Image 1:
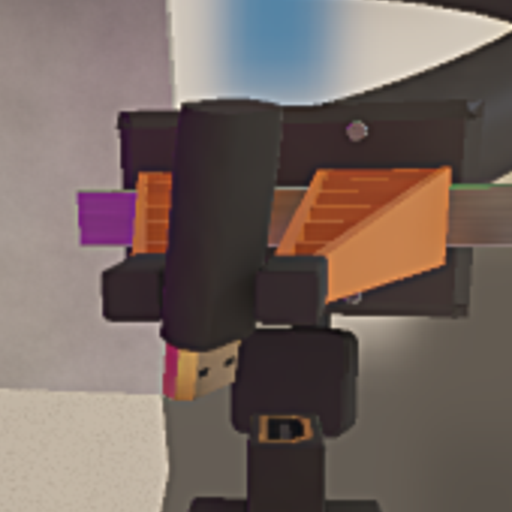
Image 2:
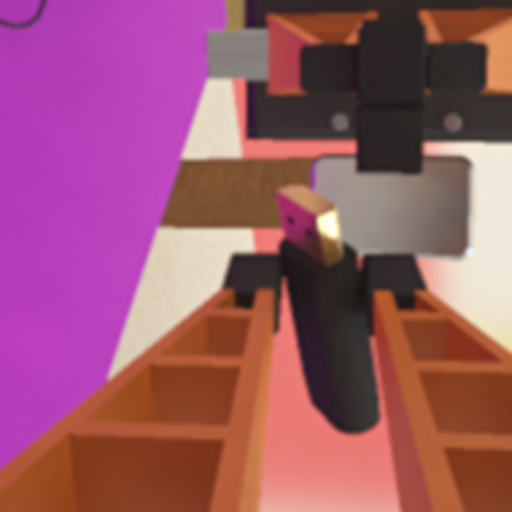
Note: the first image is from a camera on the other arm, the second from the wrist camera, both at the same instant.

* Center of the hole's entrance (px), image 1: [285, 428]
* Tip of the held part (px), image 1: [202, 386]
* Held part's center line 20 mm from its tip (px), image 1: [216, 264]
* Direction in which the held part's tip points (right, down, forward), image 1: [-0.09, 0.88, 0.47]
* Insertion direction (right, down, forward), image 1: [0.02, 0.98, 0.20]
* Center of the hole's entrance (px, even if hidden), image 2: [389, 166]
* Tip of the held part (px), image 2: [307, 198]
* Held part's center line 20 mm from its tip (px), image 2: [326, 303]
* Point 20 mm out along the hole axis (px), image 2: [387, 281]
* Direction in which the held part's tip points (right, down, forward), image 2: [-0.20, -0.91, -0.37]
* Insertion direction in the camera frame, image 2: [-0.01, -0.99, -0.14]
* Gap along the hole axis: 4.2 mm
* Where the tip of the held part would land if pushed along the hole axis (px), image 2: [307, 172]
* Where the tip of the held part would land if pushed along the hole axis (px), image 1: [203, 413]
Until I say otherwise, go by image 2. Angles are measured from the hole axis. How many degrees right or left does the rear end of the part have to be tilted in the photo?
8° left.
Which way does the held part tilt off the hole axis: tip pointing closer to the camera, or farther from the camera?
Closer
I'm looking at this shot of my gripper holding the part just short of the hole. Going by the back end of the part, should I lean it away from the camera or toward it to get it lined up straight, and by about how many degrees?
Toward the camera, 16°
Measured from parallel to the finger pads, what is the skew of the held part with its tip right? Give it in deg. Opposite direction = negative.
-9
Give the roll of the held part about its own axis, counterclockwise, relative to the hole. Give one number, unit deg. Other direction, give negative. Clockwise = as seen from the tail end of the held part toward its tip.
-36
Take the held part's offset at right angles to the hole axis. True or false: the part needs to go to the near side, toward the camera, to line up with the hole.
False
